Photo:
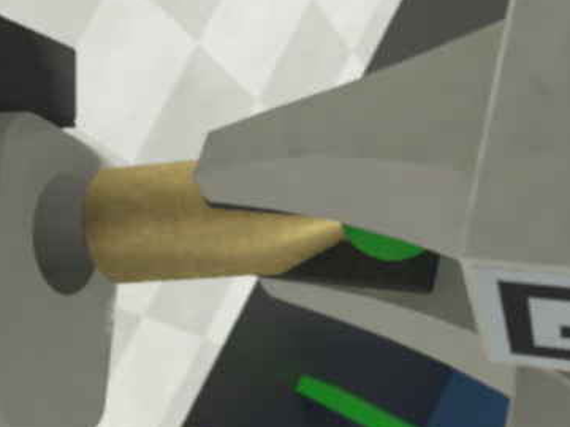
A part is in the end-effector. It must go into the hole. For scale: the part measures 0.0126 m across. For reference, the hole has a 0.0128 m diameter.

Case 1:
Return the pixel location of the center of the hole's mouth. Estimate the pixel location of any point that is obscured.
(68, 234)
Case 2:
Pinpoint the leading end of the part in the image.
(113, 226)
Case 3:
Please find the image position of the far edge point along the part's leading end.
(141, 226)
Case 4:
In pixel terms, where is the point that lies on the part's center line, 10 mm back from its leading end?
(197, 219)
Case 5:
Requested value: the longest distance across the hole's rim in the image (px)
122
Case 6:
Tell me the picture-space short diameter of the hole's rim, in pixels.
68
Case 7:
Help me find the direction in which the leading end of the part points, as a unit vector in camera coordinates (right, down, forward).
[-0.97, 0.06, 0.24]
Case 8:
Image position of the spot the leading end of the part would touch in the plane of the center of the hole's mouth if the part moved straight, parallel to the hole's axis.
(89, 226)
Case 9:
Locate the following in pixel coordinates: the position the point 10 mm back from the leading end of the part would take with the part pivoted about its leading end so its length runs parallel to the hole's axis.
(200, 227)
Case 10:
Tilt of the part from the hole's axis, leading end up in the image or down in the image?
down
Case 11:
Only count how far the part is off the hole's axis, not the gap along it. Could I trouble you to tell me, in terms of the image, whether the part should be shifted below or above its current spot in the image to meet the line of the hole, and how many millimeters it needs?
Below, 0.9 mm
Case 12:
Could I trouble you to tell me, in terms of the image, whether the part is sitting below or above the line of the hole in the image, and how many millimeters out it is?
Above, 0.9 mm
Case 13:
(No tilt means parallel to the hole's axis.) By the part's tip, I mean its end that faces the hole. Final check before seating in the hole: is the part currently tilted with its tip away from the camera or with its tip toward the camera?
It is tilted with its tip 3° away from the camera.
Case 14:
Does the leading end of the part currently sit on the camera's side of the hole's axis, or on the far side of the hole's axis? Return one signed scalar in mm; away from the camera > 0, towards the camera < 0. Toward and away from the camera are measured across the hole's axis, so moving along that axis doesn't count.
4.0
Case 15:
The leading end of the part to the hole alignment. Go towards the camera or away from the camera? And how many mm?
4.0 mm towards
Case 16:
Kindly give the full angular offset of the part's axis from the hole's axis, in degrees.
5
